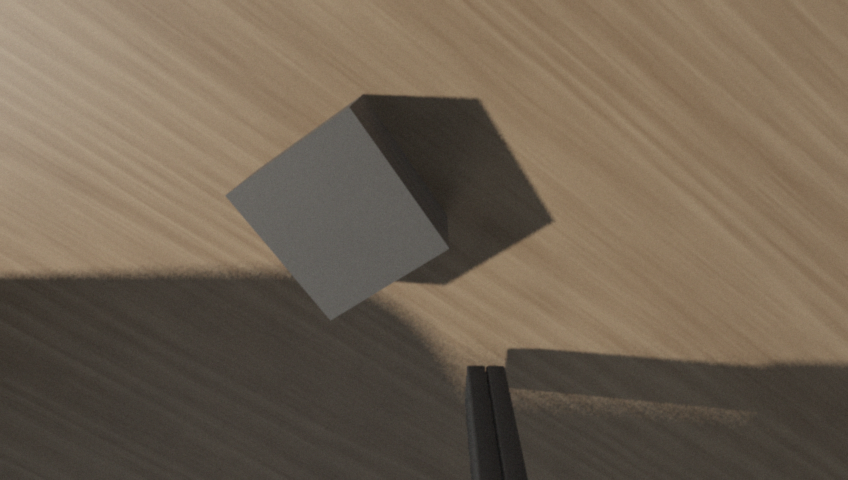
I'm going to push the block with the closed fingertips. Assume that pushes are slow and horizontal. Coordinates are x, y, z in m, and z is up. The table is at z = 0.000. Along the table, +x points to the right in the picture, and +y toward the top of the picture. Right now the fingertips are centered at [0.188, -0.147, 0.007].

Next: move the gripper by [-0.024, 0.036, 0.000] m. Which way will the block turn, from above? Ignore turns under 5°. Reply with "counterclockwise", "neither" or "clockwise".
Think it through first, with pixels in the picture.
The push goes from [484, 383] to [378, 244].
In the picture, it goes mostly up.
The center of mass is at [346, 206].
The push's line passes through the center of mass.
Pushing up, through the center of mass, slides it with almost no turn.
Answer: neither
